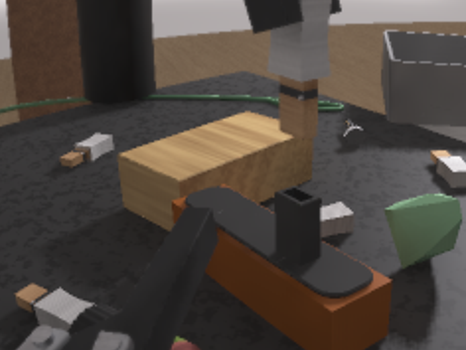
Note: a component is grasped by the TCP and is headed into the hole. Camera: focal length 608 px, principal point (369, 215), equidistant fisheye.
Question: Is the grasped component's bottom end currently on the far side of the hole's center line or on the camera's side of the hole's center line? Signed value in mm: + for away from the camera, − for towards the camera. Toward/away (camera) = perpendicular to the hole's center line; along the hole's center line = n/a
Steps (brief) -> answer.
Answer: Tip at (298, 133), hole at (297, 194)
Gap along the axis ≈ 31.4 mm
Pushed straight in, it lands at (297, 242)
Its miss has a component of 48.0 px towards the camera
Scale that way ≈ 1.54 px/mm
Offset = 48.0 / 1.54 = 31.2 mm
Final answer: -31.2

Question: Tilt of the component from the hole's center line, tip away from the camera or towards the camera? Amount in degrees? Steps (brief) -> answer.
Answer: If it were straight, the component would be seen about 71° from end-on
It's seen about 70° from end-on
Its top leans 71 - 70 = 1° towards the camera, so its tip points away from the camera
Final answer: 1° away

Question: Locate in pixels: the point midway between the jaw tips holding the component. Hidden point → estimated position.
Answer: (300, 22)

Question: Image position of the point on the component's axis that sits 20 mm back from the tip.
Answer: (298, 55)

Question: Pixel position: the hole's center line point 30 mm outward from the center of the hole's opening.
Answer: (298, 104)

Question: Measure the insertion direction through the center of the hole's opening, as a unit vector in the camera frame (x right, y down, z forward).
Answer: [-0.05, 0.89, 0.45]

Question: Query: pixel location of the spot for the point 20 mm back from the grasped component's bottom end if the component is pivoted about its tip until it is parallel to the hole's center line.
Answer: (299, 55)

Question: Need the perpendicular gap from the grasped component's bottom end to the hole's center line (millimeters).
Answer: 31.2
